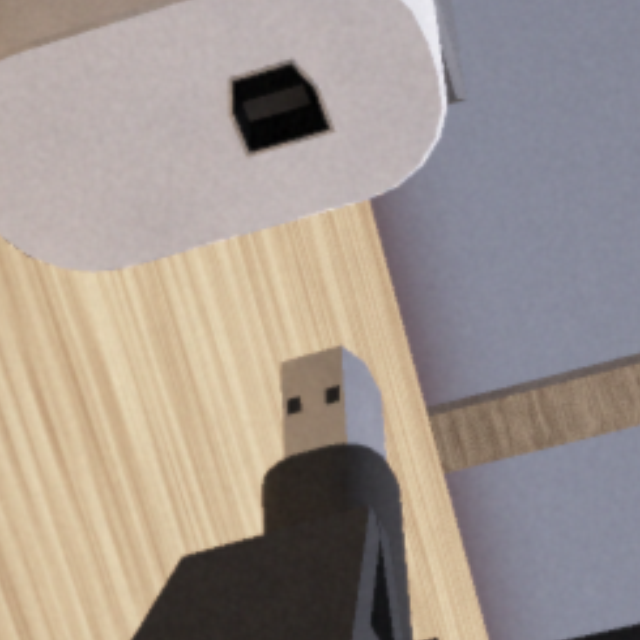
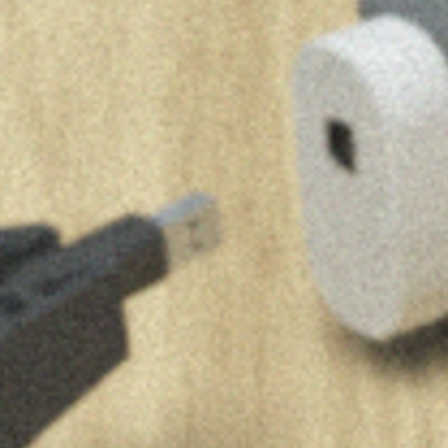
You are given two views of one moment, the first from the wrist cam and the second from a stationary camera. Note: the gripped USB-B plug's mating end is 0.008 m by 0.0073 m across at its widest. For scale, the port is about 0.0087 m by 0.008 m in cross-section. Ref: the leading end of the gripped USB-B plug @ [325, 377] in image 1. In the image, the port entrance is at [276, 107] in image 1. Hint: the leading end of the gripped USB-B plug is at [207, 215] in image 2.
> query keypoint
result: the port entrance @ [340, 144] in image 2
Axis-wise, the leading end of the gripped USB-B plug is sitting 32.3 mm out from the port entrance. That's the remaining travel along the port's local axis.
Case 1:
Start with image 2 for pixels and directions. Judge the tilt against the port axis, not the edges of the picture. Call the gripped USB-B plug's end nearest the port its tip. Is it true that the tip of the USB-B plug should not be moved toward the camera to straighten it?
No

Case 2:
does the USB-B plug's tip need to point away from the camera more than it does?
no

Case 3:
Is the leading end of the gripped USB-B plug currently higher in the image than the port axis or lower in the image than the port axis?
lower

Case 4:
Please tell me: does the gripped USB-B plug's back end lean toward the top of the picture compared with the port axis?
no

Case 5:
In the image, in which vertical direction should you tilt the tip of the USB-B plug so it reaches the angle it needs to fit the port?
Down

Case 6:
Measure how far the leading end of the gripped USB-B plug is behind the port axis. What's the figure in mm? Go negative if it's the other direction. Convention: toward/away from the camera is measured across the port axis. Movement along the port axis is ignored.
-8.7

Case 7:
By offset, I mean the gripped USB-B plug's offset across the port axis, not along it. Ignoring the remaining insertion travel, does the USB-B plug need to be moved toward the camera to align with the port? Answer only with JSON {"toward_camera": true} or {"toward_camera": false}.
{"toward_camera": false}
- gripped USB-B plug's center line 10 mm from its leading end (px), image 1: [330, 464]
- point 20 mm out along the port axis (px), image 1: [274, 222]
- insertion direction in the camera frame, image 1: [-0.05, -0.74, 0.67]
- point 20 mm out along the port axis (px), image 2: [239, 182]
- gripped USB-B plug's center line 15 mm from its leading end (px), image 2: [134, 252]
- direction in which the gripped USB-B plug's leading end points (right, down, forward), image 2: [0.73, -0.31, 0.61]
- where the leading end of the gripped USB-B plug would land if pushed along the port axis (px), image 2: [373, 151]
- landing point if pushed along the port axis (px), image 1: [321, 177]
